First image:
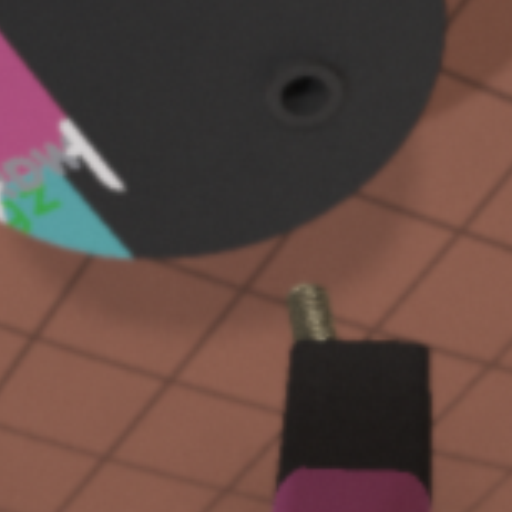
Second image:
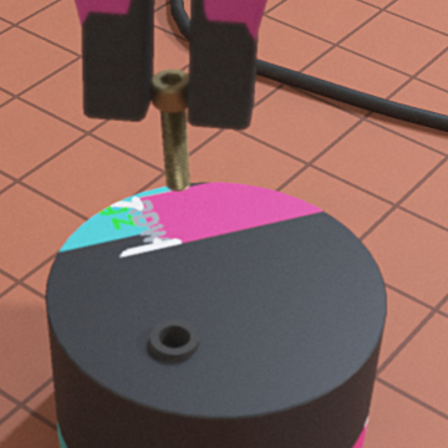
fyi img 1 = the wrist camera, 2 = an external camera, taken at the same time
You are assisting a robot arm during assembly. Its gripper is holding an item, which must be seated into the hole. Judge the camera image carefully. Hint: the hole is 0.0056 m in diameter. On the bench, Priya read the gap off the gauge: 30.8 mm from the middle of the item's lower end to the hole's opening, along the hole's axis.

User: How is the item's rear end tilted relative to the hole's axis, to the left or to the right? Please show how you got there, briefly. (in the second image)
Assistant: Leading end at (178, 184)
10 mm back along its center line: (174, 133)
If it were straight, that would be at (178, 133)
The difference has a component of 3.9 px to the left
At about 6.54 px/mm, that's 3.9 / 6.54 = 0.6 mm
Its rear end leans asin(0.6 / 10) = 3° that way, so its leading end points to the right
Answer: left

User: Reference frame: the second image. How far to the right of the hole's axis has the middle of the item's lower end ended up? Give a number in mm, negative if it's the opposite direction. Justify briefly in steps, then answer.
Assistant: Leading end at (178, 184), hole at (174, 336)
Gap along the axis ≈ 30.8 mm
Pushed straight in, it lands at (176, 321)
Its miss has a component of 2.3 px to the right
Scale that way ≈ 5.71 px/mm
Offset = 2.3 / 5.71 = 0.4 mm
Answer: +0.4

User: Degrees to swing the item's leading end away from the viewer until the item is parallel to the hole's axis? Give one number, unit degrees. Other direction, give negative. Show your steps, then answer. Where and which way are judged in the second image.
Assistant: Leading end at (178, 184)
10 mm back along its center line: (174, 133)
If it were straight, that would be at (178, 133)
The difference has a component of 0.1 px away from the viewer
At about 3.88 px/mm, that's 0.1 / 3.88 = 0.0 mm
Its rear end leans asin(0.0 / 10) = 0° that way
Answer: 0

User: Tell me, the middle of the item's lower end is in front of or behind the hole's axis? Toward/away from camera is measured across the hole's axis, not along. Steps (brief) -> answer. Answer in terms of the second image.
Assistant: The second image: leading end at (178, 184), hole at (174, 336)
The first image: leading end at (307, 296), hole at (305, 96)
Let g be the gap along the axis, d the offset away from the second image's camera, and s the offset to the right in the second image
s ≈ 0.4 mm
In the second image it looks 24.1 mm out along the axis: 0.7 g + 0.72 d = 24.1
In the first image it looks -3.7 mm across the axis (right is positive): -1.0 d + 0.04 s = -3.7
Solving: g = 30.6 mm, d = 3.7 mm
Answer: behind
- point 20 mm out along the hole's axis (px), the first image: (331, 215)
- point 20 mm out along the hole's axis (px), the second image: (175, 250)
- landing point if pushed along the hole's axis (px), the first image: (271, 99)

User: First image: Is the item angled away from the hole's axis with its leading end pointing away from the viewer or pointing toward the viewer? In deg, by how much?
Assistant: toward, 3°

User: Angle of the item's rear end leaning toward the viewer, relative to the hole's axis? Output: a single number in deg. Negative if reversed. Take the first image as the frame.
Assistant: -3
